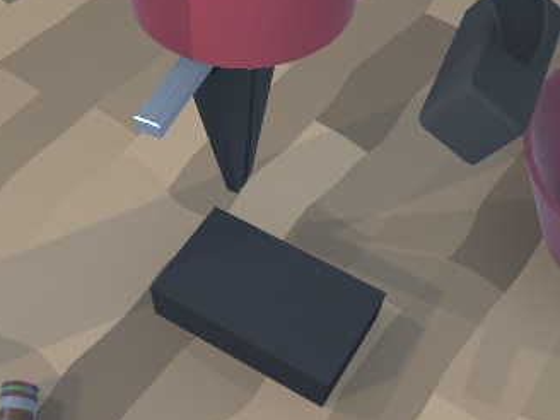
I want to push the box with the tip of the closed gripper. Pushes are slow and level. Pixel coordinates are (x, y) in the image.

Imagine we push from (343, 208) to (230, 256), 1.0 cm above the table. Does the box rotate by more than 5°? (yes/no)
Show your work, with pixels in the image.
In the image, it goes mostly left.
The center of mass is at (266, 303).
The push's line passes above the center of mass.
Pushing left, above the center of mass, turns it counterclockwise.
Answer: yes
